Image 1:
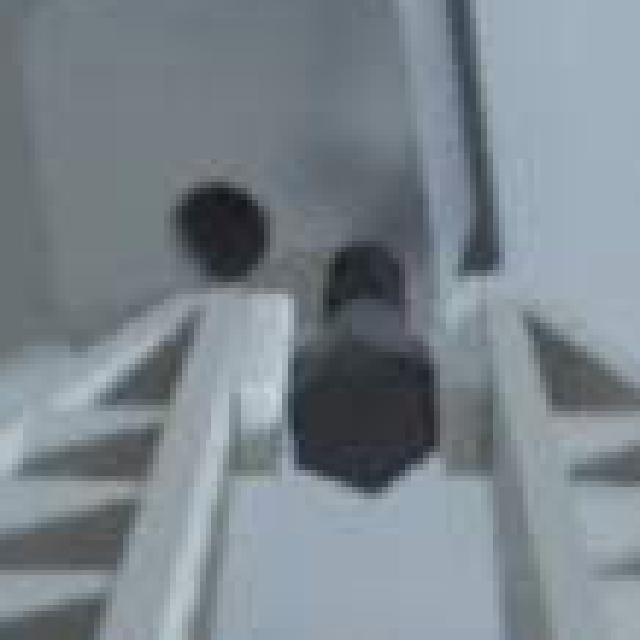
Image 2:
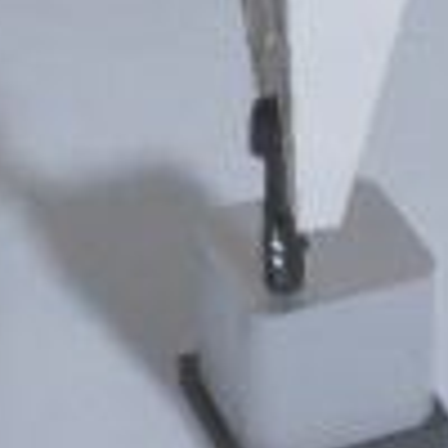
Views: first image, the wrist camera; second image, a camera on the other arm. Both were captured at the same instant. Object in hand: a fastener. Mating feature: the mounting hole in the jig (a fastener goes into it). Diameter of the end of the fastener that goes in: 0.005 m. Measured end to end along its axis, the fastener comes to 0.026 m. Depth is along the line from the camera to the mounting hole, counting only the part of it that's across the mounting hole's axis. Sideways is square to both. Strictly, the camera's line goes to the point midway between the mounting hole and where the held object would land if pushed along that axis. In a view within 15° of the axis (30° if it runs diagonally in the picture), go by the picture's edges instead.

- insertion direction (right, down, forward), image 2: [0.00, 0.85, 0.53]
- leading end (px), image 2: (283, 282)
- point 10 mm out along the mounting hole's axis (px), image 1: (188, 277)
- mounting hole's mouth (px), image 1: (219, 232)
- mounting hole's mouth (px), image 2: (283, 244)
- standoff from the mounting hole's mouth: 0.1 cm
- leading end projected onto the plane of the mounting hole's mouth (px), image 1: (367, 272)
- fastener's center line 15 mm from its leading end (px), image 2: (284, 185)
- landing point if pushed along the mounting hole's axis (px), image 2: (283, 290)
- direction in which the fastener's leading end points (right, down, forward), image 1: [-0.03, -0.21, 0.98]
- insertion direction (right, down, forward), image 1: [0.09, -0.20, 0.98]
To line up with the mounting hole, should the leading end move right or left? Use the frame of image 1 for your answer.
left
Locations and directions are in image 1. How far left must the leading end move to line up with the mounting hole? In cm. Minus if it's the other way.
0.9
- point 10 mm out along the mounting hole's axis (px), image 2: (281, 176)
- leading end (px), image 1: (365, 278)
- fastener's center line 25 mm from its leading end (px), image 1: (363, 414)
